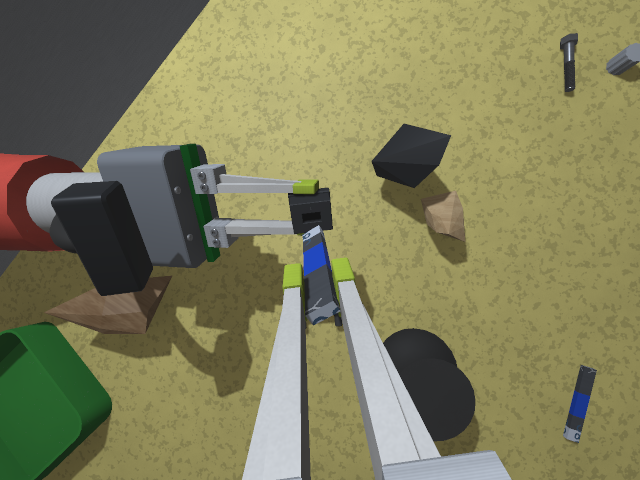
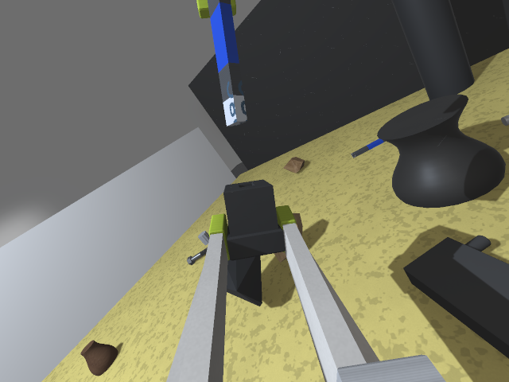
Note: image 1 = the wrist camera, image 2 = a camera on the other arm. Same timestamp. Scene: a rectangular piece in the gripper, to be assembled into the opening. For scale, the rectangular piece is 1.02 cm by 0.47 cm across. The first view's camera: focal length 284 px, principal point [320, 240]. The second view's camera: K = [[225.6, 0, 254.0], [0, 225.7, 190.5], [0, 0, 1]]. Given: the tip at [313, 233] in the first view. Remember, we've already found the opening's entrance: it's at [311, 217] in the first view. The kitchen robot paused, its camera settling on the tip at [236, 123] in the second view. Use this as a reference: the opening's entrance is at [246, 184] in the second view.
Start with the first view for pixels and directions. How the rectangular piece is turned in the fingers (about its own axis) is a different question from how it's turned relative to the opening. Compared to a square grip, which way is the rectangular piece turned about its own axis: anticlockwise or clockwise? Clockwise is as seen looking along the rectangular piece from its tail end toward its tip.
Anticlockwise
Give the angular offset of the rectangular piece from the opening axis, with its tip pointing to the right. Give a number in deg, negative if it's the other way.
0.0
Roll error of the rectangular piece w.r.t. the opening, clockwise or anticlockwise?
Anticlockwise
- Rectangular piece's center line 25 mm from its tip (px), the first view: [315, 254]
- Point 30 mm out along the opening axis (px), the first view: [314, 236]
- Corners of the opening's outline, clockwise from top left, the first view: [302, 214], [320, 212], [321, 221], [303, 223]
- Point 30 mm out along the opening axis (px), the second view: [235, 114]
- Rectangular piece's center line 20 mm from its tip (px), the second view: [229, 73]
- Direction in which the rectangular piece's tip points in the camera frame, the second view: [0.14, 0.98, 0.15]
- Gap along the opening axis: 26.2 mm
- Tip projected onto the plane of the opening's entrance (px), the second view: [245, 185]
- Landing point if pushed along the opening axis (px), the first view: [311, 217]
